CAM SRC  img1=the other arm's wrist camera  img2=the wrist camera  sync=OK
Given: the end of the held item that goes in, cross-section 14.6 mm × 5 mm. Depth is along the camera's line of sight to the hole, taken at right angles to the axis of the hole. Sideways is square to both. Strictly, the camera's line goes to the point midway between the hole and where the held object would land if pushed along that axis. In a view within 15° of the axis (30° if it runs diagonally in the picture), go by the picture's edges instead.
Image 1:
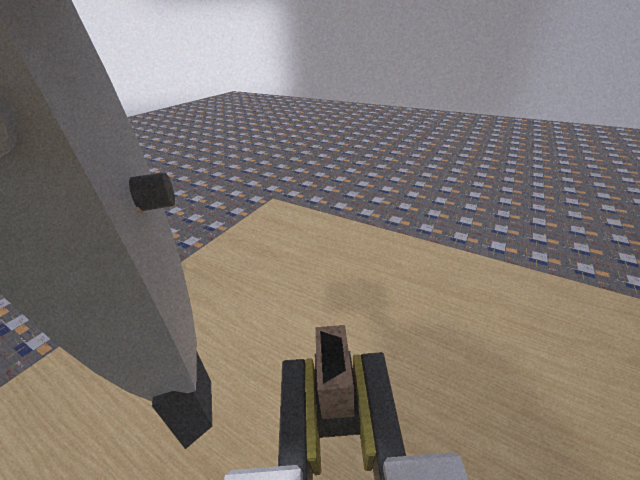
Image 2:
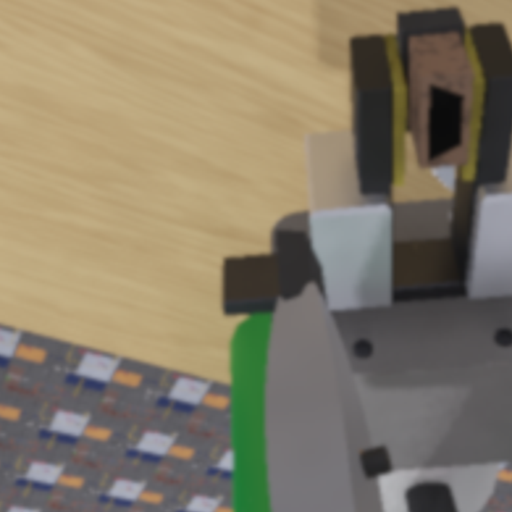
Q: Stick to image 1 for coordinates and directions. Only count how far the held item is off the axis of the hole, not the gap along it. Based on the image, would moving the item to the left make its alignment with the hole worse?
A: Yes
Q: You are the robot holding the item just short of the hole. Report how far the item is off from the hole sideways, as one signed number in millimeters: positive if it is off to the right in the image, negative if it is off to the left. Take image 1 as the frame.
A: -32.8 mm
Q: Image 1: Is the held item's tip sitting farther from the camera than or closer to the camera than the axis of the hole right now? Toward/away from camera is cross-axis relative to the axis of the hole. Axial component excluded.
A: Closer
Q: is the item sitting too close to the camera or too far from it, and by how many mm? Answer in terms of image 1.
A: too close to the camera, 7.4 mm
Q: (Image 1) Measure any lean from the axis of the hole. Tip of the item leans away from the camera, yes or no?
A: Yes
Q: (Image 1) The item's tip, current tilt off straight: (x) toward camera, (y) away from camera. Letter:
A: y
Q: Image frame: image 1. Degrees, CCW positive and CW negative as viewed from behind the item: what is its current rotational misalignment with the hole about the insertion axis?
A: 15.2°
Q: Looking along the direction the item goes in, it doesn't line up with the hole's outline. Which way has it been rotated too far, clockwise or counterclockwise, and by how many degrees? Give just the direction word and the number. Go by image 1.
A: counterclockwise 15.2
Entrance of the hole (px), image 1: (332, 354)
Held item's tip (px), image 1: (200, 407)
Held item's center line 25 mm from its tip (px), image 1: (157, 333)
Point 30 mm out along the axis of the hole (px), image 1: (325, 274)
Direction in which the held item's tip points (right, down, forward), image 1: [0.03, 0.80, 0.60]
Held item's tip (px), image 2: (301, 251)
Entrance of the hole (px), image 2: (445, 122)
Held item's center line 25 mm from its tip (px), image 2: (312, 351)
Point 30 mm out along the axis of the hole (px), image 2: (478, 223)
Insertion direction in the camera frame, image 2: [-0.02, -0.66, 0.75]
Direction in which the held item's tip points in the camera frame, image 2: [-0.07, -0.67, 0.74]
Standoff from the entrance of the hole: 0.0120 m
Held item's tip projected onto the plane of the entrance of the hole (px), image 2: (299, 213)
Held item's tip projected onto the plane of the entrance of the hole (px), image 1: (216, 433)
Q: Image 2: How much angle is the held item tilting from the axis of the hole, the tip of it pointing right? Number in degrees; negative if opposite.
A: -2.3
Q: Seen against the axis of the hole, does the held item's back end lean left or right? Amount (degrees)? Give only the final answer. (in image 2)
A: 2.3 deg right
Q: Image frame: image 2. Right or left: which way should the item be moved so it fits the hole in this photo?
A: right
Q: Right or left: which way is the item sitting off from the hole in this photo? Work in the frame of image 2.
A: left
